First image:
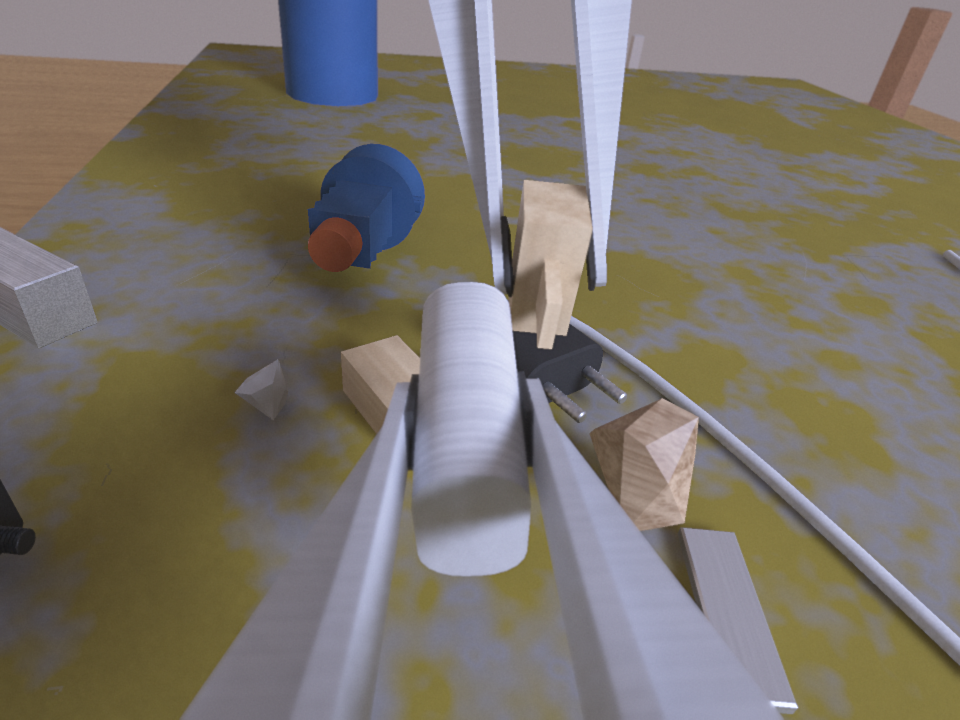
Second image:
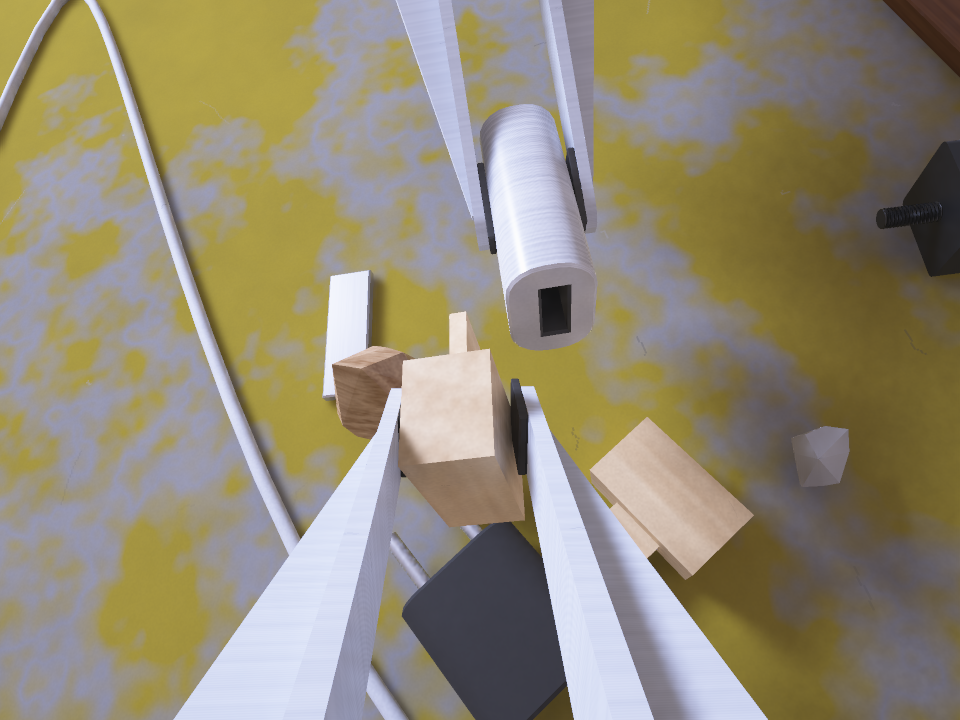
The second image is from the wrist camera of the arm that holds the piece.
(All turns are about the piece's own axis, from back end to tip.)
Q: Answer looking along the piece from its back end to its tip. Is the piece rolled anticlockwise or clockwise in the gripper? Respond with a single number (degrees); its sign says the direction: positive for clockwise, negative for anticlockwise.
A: -13

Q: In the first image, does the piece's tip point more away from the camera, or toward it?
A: toward

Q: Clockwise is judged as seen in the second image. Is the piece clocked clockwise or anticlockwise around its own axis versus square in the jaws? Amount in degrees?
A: 13° anticlockwise
